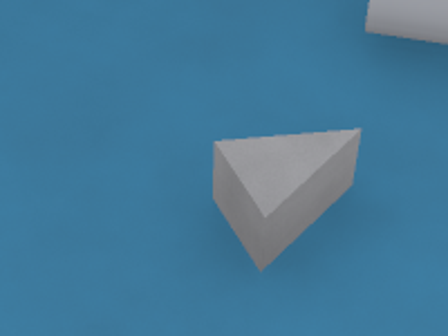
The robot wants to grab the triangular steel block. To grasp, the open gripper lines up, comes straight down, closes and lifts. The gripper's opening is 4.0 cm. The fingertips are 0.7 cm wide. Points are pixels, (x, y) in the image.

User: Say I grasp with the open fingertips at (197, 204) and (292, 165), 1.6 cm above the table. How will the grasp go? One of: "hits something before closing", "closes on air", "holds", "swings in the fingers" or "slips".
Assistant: hits something before closing
